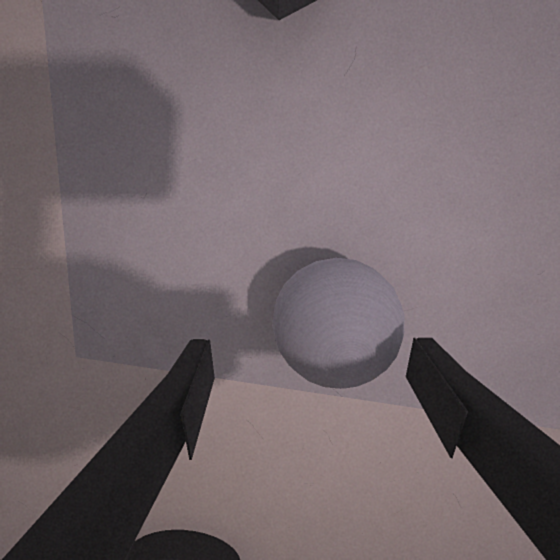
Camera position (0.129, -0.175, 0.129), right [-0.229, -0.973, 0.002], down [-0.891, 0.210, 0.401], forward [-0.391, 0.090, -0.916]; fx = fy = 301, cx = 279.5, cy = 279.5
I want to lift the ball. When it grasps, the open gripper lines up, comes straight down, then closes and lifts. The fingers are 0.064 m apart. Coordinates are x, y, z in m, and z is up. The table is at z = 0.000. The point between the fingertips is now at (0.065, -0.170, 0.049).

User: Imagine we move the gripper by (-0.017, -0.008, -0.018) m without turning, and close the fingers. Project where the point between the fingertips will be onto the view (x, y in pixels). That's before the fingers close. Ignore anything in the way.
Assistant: (333, 358)

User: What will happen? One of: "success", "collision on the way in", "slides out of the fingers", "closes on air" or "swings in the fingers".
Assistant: success

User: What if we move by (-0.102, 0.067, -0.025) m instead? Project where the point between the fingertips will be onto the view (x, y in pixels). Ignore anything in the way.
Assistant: (222, 496)
